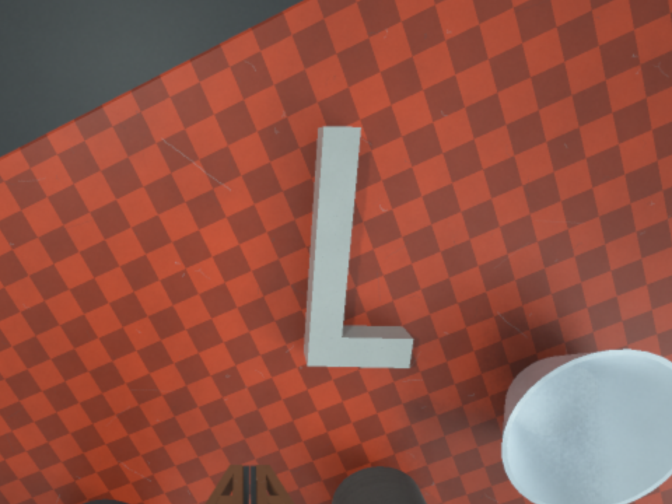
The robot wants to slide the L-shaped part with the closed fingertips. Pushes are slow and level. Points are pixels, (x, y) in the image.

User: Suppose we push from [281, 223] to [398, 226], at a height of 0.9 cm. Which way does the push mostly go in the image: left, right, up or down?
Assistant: right

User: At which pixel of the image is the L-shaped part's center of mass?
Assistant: [339, 275]

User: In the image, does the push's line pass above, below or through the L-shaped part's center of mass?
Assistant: Above it

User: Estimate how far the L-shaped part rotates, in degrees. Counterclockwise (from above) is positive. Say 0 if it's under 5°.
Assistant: -40
